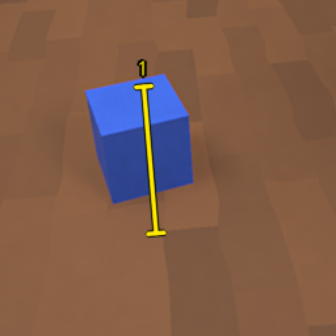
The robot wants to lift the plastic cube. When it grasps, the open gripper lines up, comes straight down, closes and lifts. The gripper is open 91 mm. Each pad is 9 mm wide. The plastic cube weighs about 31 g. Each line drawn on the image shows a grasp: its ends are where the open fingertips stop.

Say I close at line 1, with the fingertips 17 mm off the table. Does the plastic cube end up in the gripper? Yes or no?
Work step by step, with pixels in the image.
Open fingertips: [143, 86] and [156, 233]
Way in: clear.
The fingers overlap it by 15 mm from their tips.
Width at the pads: 33 mm
Once gripped, the pads press on it about 5° from head-on.
Weight: about 31 g
Center of mass: [139, 137], 4 mm horizontally from the middle of where it's gripped
The pads can hold that.
Answer: Yes
